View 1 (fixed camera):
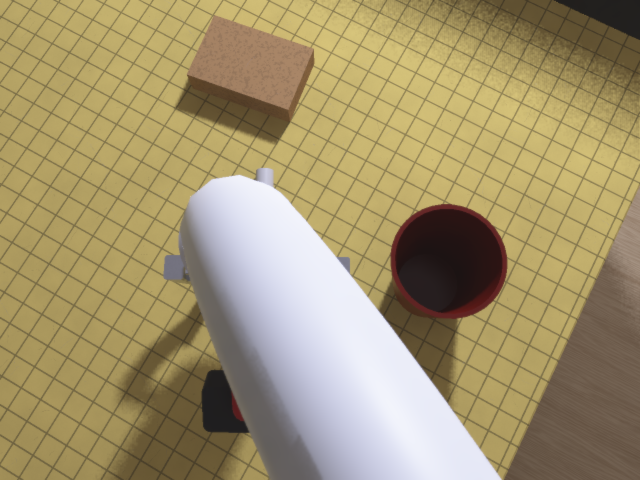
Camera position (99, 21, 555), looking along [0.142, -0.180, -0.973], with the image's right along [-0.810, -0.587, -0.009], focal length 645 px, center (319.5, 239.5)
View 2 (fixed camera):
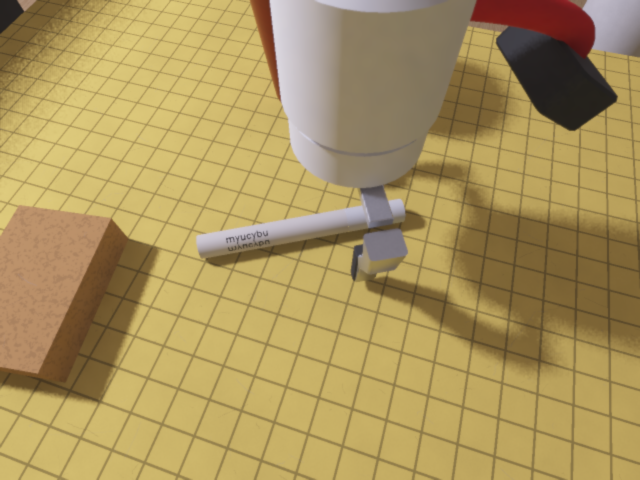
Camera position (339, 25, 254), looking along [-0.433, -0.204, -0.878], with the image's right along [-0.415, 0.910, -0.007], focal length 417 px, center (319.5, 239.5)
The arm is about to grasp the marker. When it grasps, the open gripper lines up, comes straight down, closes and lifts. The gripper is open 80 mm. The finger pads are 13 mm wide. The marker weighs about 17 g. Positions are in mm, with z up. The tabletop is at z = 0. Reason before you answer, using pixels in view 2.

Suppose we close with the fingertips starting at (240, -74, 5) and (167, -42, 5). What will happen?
Open fingertips: (249, 247) and (336, 182)
Their height above the table: 5 mm
Way in: a finger hits the marker at (240, 233).
Answer: A finger hits the marker on the way in.
